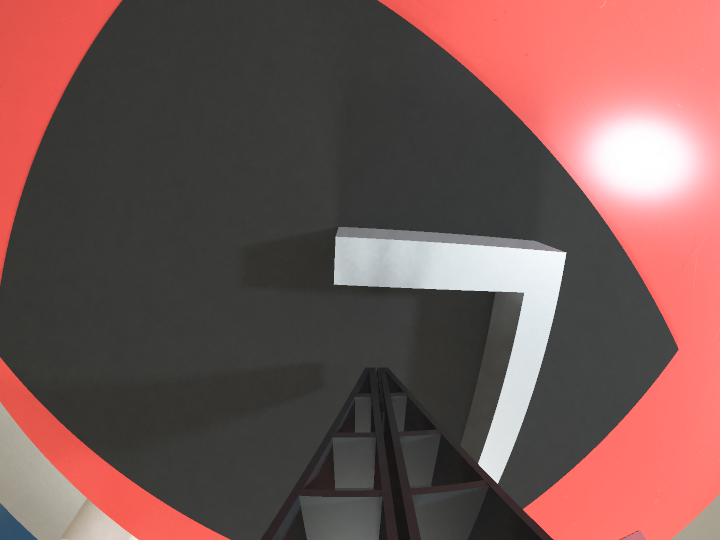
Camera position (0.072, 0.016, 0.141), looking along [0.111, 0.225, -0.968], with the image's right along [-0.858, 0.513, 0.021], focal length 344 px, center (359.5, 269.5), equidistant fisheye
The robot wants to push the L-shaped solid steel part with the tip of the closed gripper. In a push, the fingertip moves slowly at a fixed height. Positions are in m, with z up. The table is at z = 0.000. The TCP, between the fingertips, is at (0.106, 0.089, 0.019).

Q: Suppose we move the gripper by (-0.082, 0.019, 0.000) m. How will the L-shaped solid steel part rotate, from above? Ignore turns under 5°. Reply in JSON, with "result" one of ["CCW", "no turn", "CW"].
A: {"result": "no turn"}

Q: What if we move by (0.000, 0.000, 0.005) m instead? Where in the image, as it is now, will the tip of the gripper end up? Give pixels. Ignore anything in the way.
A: (376, 388)
